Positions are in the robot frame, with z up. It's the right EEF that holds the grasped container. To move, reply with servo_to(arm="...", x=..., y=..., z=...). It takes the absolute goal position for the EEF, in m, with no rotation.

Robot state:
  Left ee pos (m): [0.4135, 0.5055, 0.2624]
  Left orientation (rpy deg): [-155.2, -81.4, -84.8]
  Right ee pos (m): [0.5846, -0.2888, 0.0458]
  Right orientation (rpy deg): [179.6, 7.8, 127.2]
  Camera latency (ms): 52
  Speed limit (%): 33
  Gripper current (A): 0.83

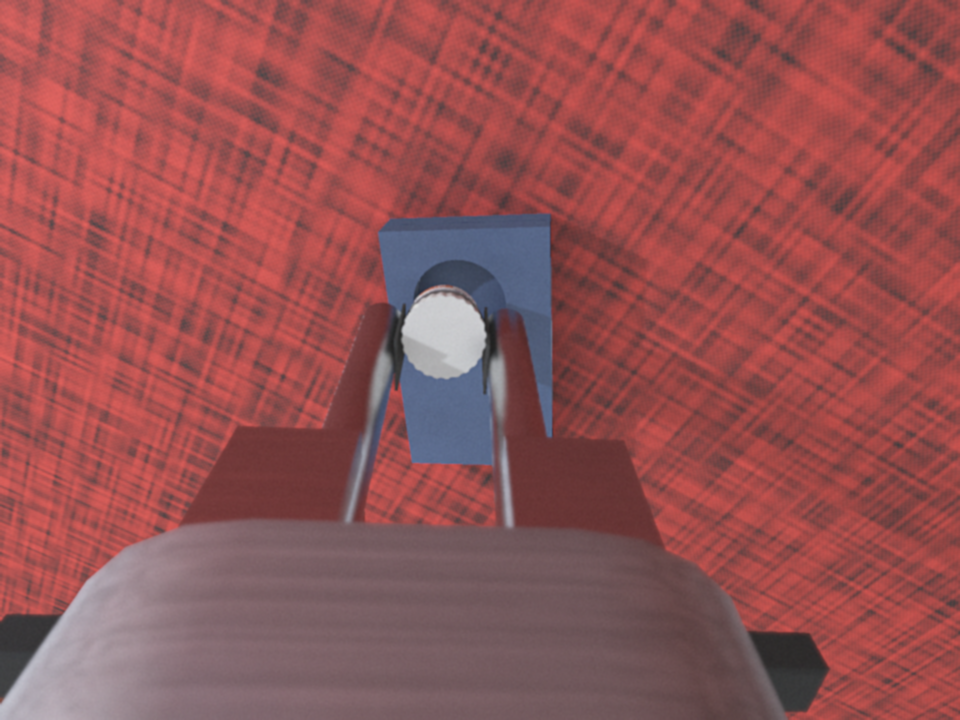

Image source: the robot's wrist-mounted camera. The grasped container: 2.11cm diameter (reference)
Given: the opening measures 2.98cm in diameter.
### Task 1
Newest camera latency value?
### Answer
52 ms
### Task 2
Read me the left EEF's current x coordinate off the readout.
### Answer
0.4135
